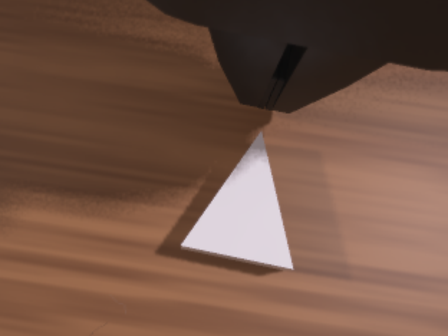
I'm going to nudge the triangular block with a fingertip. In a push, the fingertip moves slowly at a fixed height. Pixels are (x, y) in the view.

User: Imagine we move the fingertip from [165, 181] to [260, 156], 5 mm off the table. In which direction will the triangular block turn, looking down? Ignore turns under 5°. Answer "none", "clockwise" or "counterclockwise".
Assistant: clockwise
